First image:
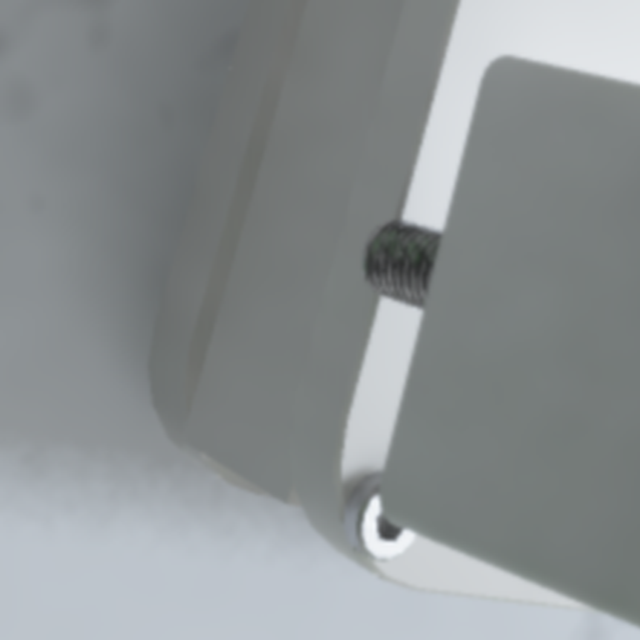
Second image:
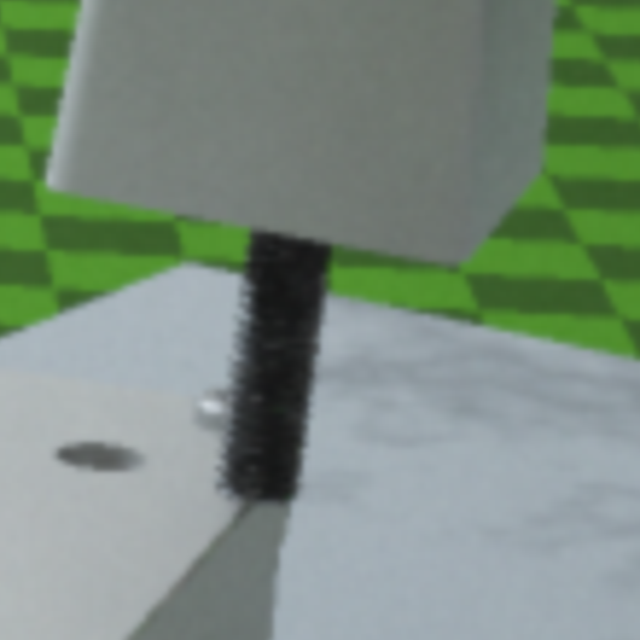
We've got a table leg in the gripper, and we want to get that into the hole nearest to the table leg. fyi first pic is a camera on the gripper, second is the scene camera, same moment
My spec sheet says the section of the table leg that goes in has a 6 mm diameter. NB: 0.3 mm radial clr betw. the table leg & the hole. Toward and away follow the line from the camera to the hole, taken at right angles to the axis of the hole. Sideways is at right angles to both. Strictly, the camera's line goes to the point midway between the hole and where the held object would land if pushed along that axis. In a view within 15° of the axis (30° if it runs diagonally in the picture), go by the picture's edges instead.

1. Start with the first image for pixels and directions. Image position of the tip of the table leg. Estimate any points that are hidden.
(392, 257)
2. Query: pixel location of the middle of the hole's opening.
(480, 360)
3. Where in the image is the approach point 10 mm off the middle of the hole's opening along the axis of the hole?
(570, 397)
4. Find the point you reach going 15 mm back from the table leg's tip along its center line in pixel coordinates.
(524, 298)
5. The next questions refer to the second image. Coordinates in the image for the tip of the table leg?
(256, 492)
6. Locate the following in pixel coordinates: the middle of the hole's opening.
(101, 456)
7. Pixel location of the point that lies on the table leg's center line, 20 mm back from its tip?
(294, 208)
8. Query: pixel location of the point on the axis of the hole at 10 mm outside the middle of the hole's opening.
(112, 316)
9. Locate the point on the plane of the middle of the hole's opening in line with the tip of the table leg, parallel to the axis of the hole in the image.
(254, 506)
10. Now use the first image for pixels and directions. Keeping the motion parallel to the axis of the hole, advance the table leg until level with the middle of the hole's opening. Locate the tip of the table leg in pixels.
(384, 254)
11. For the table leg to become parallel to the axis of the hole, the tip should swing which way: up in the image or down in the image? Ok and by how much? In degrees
1° up
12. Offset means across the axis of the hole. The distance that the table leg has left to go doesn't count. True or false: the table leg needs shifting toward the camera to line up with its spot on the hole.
False
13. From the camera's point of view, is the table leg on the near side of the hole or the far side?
The near side.
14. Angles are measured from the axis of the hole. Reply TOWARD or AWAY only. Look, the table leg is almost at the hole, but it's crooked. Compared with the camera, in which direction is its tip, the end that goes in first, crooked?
AWAY
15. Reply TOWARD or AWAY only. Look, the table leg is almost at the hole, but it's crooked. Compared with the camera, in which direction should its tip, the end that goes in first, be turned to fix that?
TOWARD
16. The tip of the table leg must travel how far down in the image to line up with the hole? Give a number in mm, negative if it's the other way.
5.0
